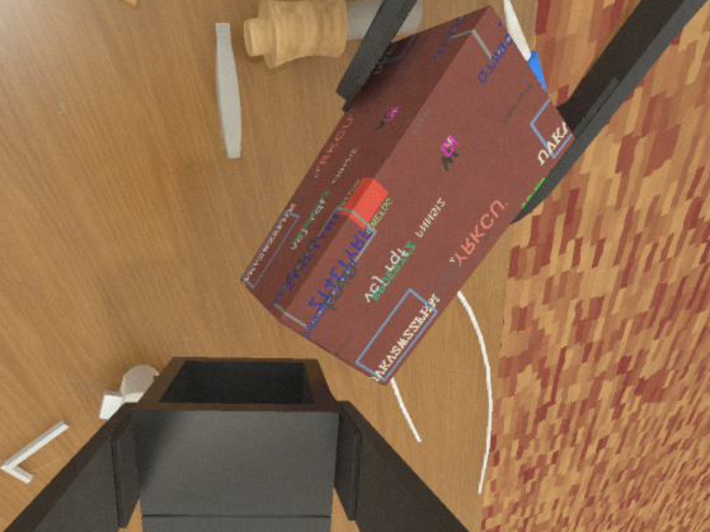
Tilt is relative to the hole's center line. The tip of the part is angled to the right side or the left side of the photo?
It is angled to the left side.
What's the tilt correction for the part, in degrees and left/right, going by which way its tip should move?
33° right
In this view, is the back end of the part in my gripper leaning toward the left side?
No
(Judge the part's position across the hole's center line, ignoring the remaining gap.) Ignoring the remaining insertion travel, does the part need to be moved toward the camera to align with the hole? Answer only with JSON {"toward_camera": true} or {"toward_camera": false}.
{"toward_camera": true}
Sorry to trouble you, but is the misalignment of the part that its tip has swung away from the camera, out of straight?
No
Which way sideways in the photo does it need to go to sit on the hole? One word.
left
